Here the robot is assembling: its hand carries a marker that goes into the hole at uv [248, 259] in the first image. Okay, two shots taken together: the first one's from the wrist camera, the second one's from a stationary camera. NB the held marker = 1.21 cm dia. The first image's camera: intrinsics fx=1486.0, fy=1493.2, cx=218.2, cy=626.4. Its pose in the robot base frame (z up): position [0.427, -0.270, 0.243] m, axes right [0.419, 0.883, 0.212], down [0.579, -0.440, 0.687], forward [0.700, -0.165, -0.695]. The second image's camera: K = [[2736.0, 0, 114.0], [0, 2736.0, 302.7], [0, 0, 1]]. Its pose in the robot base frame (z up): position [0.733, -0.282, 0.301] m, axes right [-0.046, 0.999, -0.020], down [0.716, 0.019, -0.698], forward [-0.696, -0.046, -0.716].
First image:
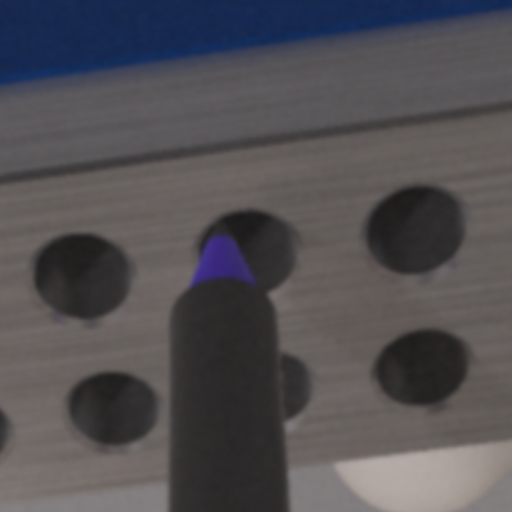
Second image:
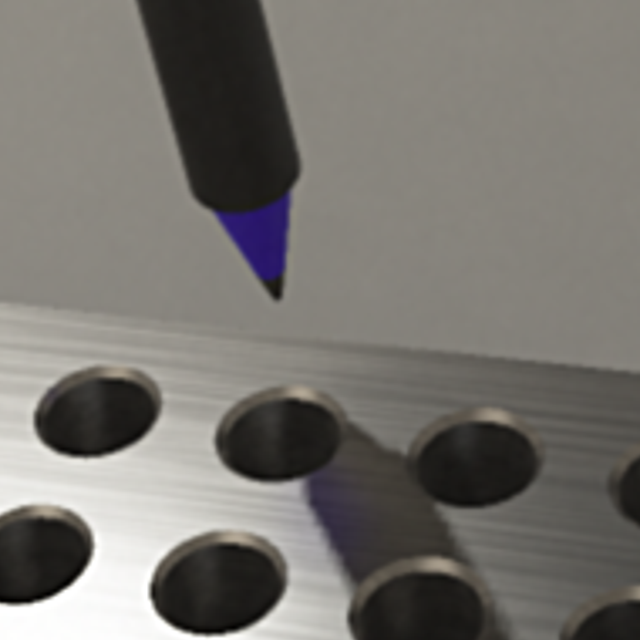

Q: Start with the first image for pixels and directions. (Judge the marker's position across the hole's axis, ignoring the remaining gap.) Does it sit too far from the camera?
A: No.

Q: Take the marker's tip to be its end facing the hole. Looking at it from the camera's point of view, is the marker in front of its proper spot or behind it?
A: front

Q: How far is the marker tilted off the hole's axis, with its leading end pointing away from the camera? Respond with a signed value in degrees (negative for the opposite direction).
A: -2.6

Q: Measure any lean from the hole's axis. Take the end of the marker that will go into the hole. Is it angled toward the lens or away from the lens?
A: Toward the lens

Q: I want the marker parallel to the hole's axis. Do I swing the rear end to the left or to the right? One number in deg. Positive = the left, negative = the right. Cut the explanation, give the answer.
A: -1.0
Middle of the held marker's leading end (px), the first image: [220, 226]
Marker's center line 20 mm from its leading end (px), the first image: [223, 331]
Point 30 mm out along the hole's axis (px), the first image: [259, 403]
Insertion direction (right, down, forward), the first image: [-0.03, -0.72, 0.69]
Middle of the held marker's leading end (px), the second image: [277, 297]
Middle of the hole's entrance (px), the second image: [281, 433]
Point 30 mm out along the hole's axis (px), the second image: [236, 228]
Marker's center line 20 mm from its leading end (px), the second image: [241, 163]
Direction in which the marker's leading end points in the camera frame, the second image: [0.23, 0.70, 0.68]
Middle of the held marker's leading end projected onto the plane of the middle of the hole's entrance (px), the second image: [290, 360]
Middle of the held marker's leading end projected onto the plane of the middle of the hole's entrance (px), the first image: [218, 184]

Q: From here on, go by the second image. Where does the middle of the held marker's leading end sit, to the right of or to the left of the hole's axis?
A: Right
